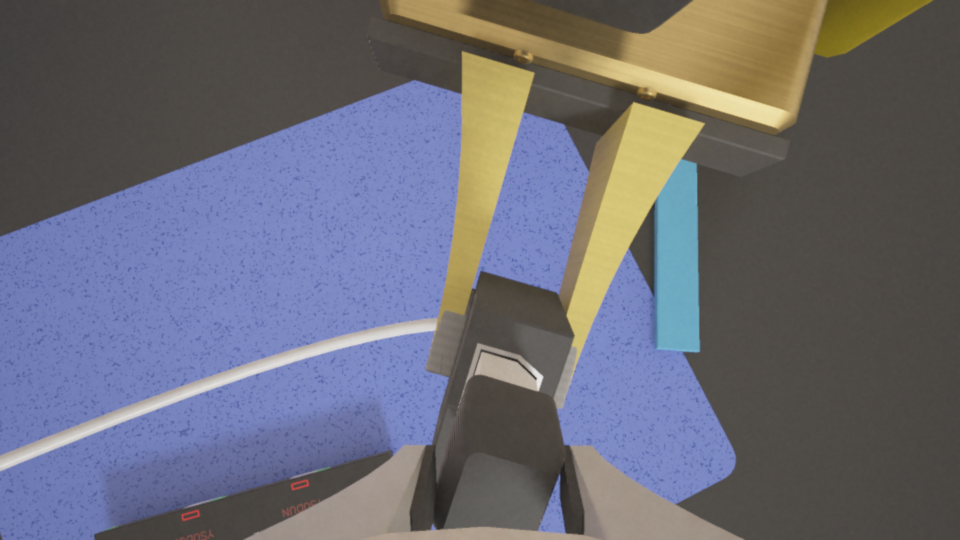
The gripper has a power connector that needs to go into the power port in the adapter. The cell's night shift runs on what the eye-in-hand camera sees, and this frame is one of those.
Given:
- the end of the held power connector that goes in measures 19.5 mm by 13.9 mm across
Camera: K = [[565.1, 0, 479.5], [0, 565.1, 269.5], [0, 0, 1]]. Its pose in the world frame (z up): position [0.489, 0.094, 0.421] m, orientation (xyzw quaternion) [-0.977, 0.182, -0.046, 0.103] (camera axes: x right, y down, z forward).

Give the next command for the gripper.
It's lined up and straight, so push it straight in.
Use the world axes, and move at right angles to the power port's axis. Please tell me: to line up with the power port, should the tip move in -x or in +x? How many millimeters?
0.1 mm +x
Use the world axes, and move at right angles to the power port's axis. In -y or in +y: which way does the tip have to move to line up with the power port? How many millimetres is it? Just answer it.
0.0 mm
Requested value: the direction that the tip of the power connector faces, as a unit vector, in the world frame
[0.23, 0.37, -0.90]
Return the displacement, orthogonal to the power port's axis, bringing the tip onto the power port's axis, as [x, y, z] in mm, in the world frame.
[0.1, 0.0, 0.0]
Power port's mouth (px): (498, 396)
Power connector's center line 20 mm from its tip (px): (497, 443)
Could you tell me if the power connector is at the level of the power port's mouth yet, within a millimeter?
Yes
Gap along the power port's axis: 0.6 mm
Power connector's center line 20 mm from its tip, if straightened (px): (498, 441)
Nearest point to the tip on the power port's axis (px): (498, 397)
